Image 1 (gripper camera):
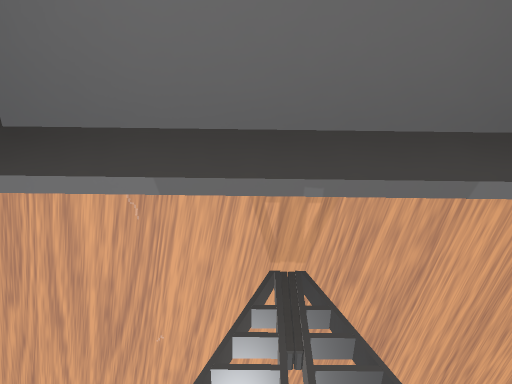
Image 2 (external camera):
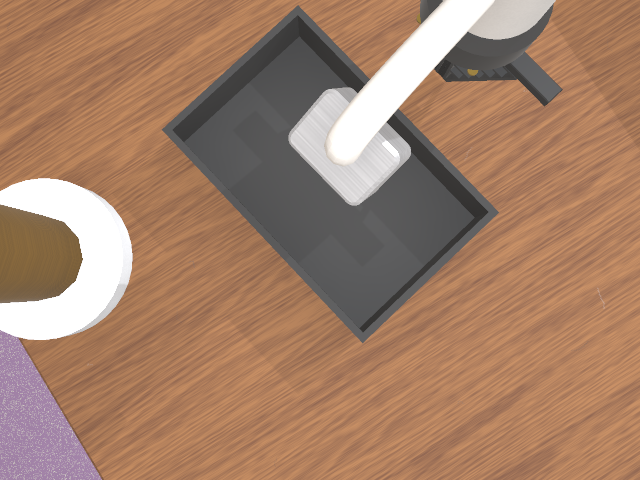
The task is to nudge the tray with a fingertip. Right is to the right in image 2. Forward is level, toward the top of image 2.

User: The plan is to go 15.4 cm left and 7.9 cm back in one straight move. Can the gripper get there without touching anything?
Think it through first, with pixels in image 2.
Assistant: Path of the gripper's tip: (443, 71) to (181, 203)
Height above the table: 0.4 cm to 0.4 cm
After 4.2 cm, a finger hits the tray at (386, 97).
Answer: No.
